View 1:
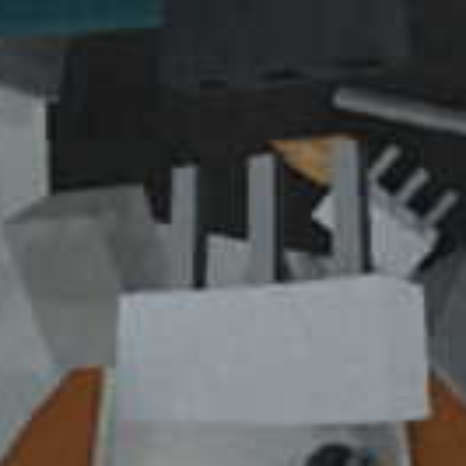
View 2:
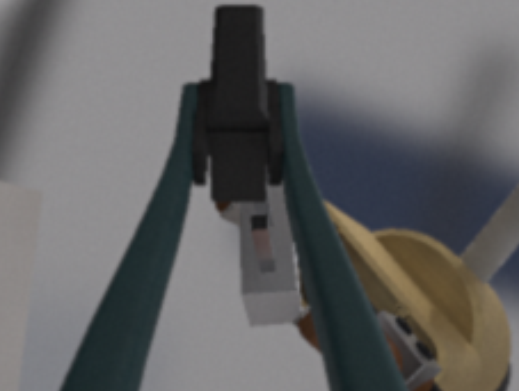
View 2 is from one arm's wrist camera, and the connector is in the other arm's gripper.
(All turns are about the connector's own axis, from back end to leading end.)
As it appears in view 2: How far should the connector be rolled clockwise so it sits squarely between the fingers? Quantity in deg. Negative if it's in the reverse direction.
-30
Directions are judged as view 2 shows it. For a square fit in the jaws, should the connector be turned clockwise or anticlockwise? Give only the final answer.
Anticlockwise
